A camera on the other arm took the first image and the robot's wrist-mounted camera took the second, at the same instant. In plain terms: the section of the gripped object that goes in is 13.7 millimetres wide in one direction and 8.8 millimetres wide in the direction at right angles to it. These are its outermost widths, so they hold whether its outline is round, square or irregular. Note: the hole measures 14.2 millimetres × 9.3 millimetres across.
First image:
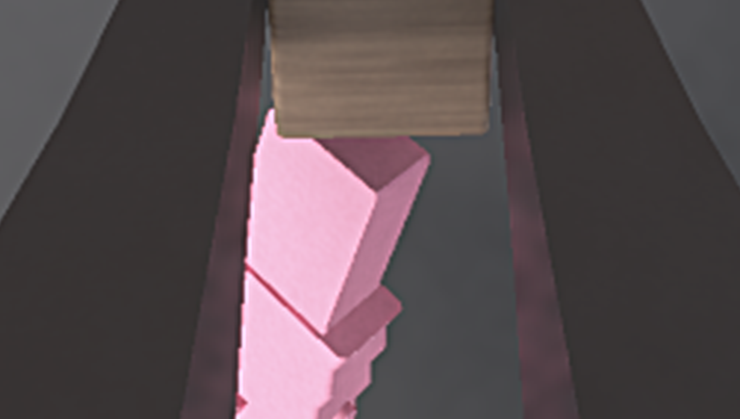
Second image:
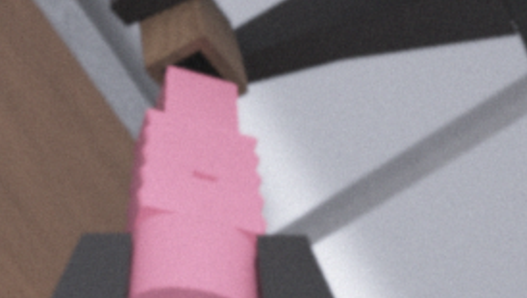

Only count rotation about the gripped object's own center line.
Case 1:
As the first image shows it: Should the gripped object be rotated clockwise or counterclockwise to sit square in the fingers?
Clockwise

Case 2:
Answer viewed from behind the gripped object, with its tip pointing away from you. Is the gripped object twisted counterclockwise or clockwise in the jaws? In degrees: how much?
Clockwise, 16.7°

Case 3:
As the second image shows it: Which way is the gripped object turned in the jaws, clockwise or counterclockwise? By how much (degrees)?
Clockwise, 16.7°

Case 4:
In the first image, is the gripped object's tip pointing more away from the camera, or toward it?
Toward

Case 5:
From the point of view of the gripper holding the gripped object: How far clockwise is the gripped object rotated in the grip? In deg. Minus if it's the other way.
16.7
